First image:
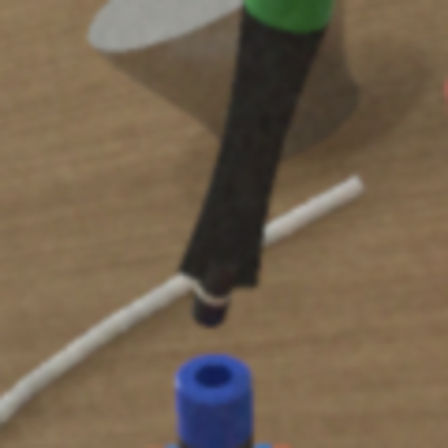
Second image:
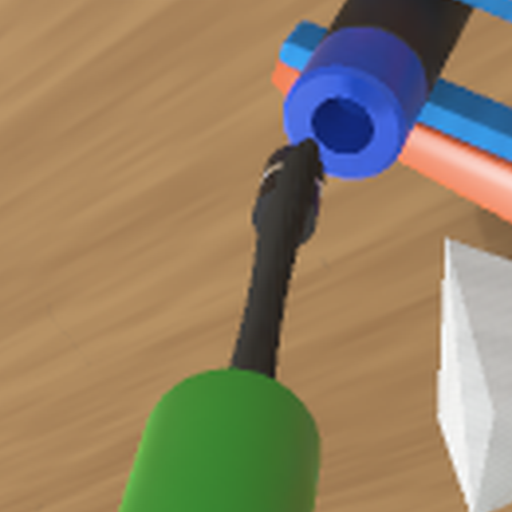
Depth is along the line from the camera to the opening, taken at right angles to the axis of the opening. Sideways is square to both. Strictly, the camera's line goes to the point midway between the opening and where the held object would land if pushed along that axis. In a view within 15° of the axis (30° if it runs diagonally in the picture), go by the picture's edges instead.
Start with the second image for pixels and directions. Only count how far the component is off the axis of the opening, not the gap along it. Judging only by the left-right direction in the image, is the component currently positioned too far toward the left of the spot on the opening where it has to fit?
Yes
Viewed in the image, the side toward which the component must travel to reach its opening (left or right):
Right
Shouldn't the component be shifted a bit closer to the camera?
Yes
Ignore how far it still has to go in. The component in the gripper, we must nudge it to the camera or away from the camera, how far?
To the camera, 0.6 mm.
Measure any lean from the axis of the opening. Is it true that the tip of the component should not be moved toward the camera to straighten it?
No
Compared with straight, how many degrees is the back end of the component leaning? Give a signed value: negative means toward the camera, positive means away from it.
-14°
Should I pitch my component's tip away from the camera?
No.
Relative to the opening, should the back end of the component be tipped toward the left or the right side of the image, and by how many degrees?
Toward the left side, 6 degrees
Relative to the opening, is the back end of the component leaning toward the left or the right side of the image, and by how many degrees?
Toward the right side, 6 degrees
